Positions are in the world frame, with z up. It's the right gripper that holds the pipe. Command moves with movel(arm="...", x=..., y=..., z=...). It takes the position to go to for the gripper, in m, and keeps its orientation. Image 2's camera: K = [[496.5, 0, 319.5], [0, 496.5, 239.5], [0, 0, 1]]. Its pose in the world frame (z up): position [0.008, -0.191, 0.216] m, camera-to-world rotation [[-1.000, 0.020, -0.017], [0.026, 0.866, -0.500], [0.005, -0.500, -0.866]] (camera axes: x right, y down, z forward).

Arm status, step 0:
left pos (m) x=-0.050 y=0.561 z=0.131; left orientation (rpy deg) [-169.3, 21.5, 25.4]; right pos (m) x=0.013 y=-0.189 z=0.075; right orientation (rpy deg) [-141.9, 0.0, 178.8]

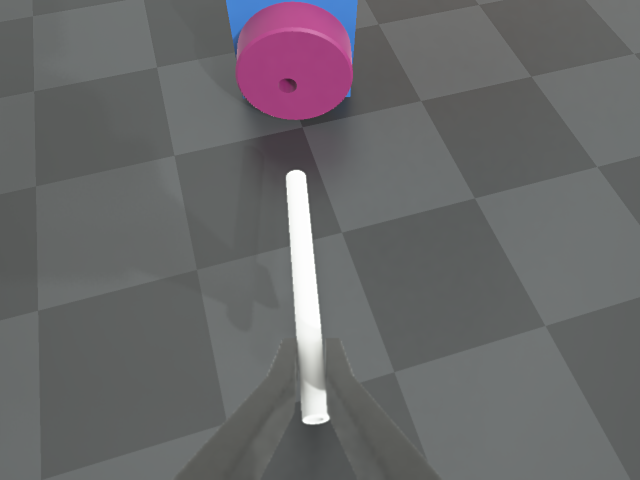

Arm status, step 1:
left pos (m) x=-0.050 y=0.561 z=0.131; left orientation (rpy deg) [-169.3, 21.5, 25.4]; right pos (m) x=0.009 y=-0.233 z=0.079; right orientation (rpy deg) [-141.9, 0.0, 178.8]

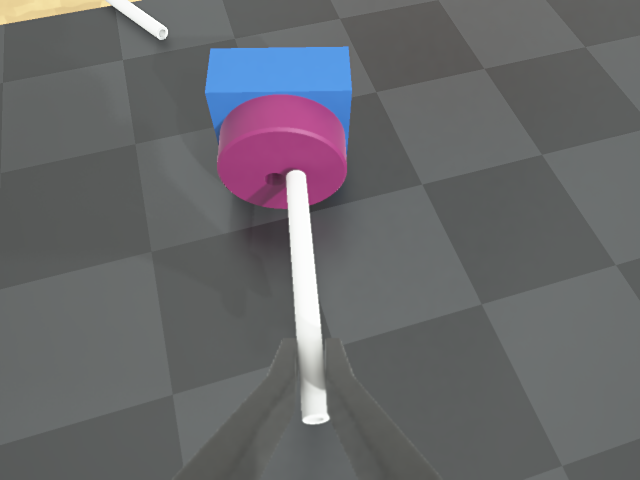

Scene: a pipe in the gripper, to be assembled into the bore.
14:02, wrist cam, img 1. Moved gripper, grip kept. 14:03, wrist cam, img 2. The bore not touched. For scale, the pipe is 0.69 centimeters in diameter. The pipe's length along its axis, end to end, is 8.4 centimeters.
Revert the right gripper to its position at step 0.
movel(arm="right", x=0.013, y=-0.189, z=0.075)
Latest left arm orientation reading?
[-169.3, 21.5, 25.4]
